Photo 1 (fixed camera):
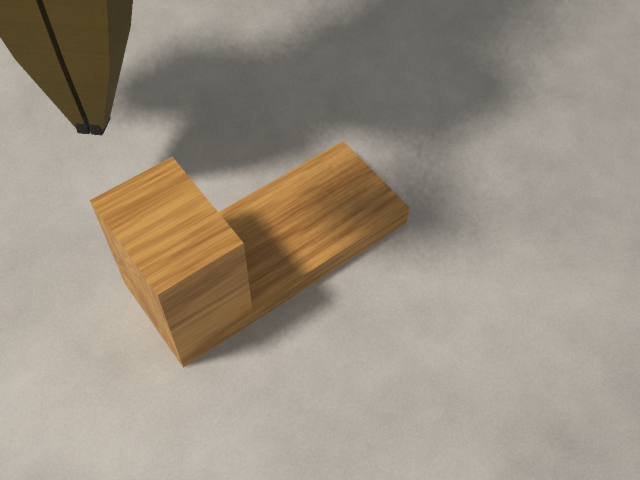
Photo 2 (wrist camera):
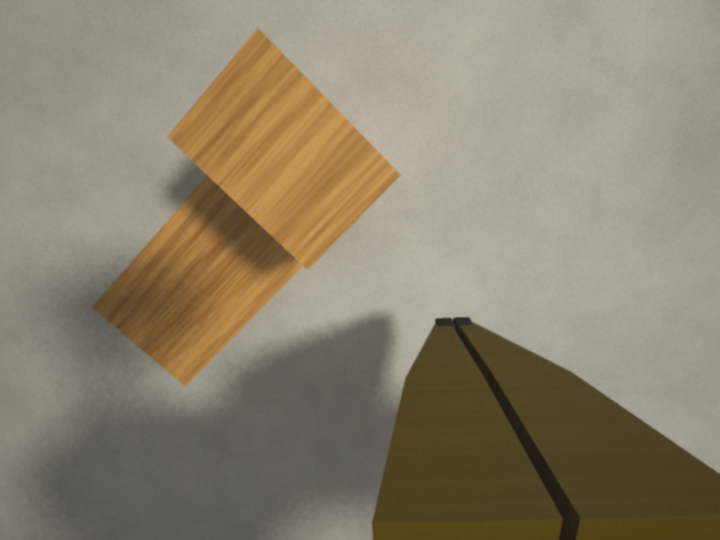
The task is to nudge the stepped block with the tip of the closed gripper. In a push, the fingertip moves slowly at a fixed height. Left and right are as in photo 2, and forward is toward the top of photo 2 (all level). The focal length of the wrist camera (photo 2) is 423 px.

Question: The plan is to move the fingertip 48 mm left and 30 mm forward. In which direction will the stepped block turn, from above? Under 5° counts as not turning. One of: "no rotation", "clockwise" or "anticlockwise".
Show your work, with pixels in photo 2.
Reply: The push goes from (451, 333) to (284, 230).
In photo 2, it goes mostly left.
The center of mass is at (268, 202). Projected to the push's height, it's at (251, 207).
The push's line passes through the center of mass.
Pushing left, through the center of mass, slides it with almost no turn.
Answer: no rotation

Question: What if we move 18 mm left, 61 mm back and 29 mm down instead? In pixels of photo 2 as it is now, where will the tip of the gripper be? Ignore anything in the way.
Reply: (383, 454)

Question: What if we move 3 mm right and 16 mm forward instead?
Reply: (464, 281)

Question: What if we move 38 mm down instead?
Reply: (432, 297)

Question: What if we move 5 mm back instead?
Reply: (451, 348)
